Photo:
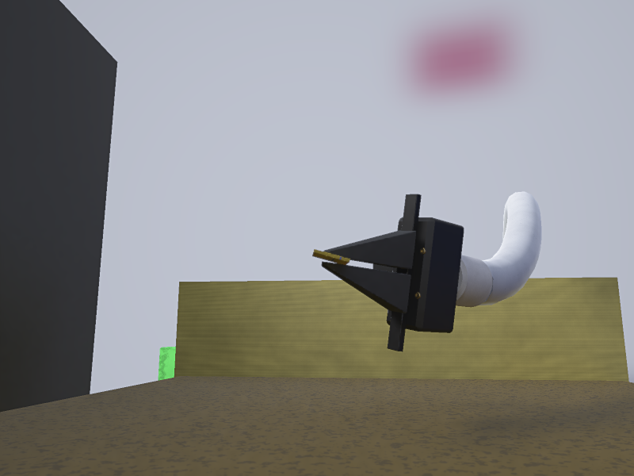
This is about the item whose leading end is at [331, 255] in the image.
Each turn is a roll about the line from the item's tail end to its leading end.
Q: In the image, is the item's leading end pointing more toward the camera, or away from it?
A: toward

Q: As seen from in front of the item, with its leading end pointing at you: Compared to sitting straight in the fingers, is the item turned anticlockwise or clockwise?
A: clockwise

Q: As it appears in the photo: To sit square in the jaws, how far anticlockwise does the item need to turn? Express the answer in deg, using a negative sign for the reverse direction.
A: +8

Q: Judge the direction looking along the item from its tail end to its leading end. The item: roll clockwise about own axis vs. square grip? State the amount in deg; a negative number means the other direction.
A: -8
